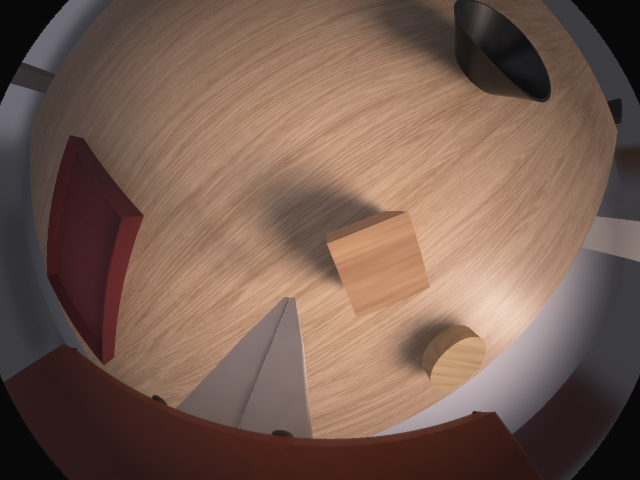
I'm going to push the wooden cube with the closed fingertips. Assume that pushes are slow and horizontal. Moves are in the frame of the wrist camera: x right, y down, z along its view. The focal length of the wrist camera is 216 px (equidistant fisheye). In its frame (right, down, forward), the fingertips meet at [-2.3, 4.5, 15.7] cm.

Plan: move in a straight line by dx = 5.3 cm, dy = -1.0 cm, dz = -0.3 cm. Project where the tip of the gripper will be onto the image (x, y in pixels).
[361, 288]

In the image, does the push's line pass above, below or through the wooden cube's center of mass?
Below it

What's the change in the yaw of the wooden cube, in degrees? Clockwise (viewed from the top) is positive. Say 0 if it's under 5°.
-24

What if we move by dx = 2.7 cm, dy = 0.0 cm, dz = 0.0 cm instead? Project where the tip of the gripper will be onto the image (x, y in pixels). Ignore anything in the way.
[325, 300]

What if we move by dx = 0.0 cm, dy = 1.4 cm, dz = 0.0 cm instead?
[290, 318]

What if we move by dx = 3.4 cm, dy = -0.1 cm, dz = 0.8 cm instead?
[333, 296]
